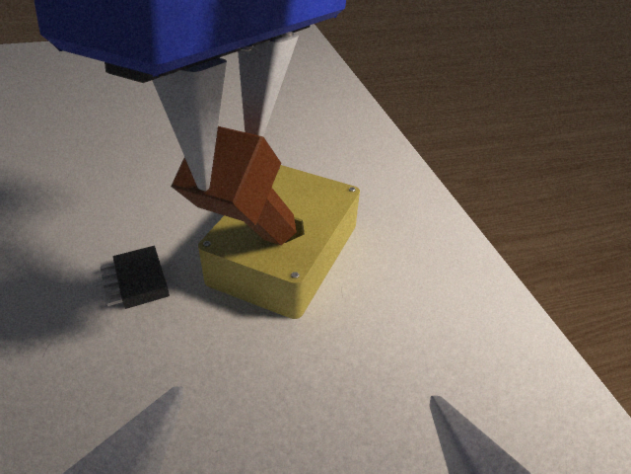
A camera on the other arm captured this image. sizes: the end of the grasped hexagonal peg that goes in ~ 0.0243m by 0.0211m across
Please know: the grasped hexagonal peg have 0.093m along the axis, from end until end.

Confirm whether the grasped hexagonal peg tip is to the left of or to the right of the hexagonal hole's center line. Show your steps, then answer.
Bottom at (279, 227), hexagonal hole at (284, 227)
Gap along the axis ≈ 6.0 mm
Pushed straight in, it lands at (279, 234)
Its miss has a component of 4.9 px left
Scale that way ≈ 1.57 px/mm
Offset = 4.9 / 1.57 = 3.1 mm
Answer: left
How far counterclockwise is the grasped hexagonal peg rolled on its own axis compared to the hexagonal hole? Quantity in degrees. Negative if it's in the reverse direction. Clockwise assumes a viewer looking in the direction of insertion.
0
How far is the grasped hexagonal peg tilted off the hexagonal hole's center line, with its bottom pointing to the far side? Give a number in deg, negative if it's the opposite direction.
29
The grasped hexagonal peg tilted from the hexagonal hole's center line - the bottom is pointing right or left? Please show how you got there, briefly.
Bottom at (279, 227)
50 mm back along its center line: (250, 197)
If it were straight, that would be at (277, 159)
The difference has a component of 27.3 px left
At about 1.84 px/mm, that's 27.3 / 1.84 = 14.8 mm
Its top leans asin(14.8 / 50) = 17° that way, so its bottom points right
Answer: right
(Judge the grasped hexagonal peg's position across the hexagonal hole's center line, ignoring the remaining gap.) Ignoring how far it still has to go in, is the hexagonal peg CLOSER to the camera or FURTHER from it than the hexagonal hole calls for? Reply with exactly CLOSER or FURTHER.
CLOSER
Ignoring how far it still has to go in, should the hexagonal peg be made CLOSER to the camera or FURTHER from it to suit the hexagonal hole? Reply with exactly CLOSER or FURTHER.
FURTHER
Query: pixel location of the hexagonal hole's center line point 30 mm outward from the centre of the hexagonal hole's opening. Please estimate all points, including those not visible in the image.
(283, 190)
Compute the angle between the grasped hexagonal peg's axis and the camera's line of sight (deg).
26°
